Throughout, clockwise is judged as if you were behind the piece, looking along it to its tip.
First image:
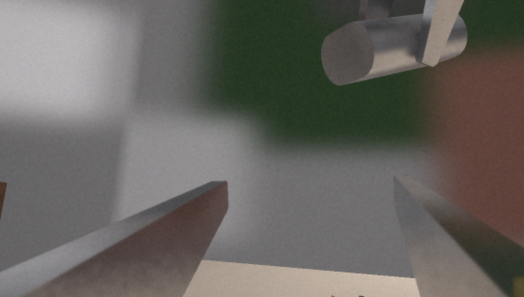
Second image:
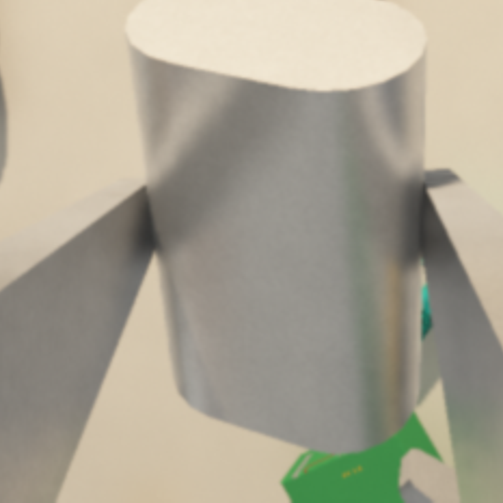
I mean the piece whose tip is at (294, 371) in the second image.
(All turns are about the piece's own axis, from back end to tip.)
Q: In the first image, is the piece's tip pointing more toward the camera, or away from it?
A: toward
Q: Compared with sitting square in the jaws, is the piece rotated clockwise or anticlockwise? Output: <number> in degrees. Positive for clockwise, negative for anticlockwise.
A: 23
